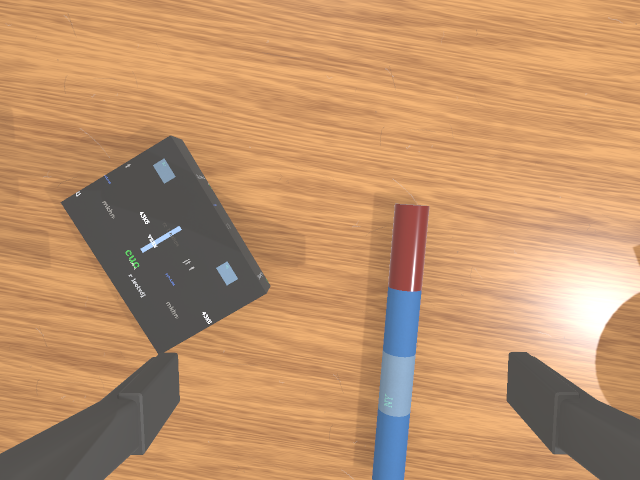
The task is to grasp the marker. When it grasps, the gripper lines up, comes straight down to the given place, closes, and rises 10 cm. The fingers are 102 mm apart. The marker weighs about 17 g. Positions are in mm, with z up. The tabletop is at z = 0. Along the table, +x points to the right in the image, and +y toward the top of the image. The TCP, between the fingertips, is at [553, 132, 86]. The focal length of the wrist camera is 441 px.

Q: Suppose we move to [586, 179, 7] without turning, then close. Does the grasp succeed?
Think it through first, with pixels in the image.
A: Open fingertips: [298, 213] and [512, 212]
Their height above the table: 7 mm
Way in: clear.
The fingers overlap it by 9 mm from their tips.
Width at the pads: 16 mm
Once gripped, the pads press on it head-on.
Weight: about 17 g
Center of mass: [399, 346], 66 mm horizontally from the middle of where it's gripped
The pads can hold that.
Answer: Yes
